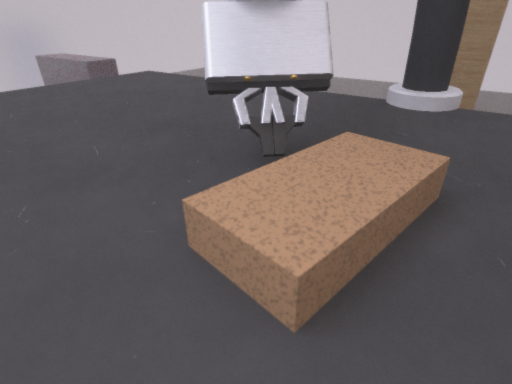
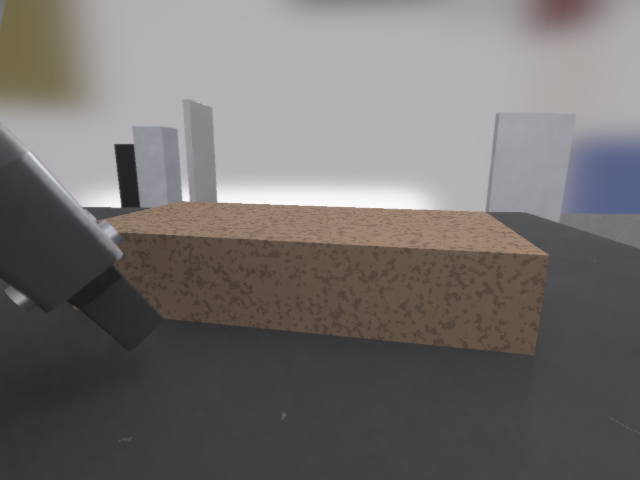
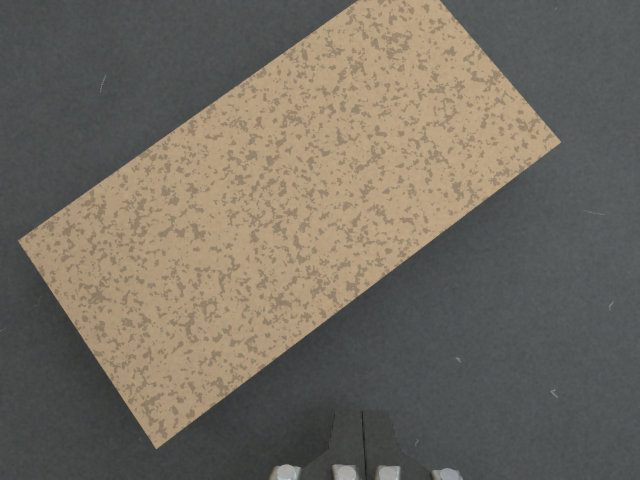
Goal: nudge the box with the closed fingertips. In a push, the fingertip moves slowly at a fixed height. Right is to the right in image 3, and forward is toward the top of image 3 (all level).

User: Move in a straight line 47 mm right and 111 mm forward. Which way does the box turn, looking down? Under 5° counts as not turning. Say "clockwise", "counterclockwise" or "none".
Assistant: counterclockwise
